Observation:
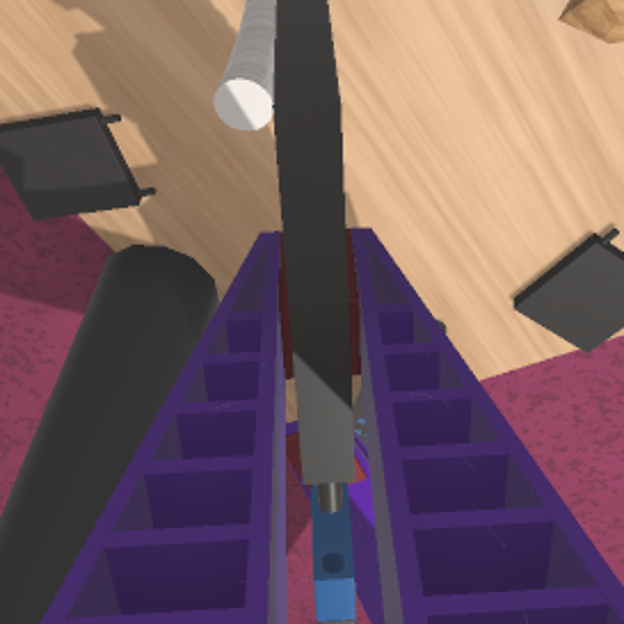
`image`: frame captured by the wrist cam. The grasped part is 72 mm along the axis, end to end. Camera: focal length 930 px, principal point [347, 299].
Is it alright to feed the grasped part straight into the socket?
Yes. It's lined up and straight, so guide it straight in.
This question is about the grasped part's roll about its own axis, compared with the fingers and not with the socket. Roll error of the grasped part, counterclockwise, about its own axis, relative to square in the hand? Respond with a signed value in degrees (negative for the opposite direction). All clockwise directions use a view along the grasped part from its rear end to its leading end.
0.0
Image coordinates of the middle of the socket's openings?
[328, 470]
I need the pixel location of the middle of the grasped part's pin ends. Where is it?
[326, 416]
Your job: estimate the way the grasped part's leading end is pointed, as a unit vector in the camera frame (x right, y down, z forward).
[0.03, 0.83, 0.55]
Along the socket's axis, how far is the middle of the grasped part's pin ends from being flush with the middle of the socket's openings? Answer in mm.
14 mm
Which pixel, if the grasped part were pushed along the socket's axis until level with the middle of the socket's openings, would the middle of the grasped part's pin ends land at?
[328, 471]
